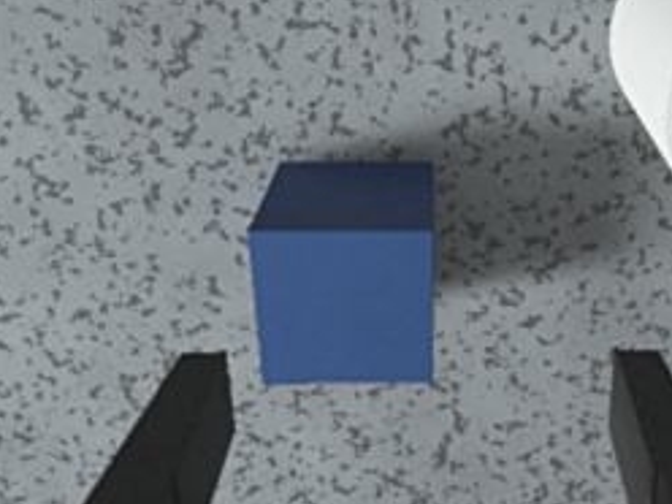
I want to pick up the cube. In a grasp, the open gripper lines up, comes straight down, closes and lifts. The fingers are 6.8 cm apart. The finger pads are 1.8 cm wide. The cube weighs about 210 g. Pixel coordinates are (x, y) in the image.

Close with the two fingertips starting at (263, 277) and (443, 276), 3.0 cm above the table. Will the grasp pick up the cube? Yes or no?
Yes
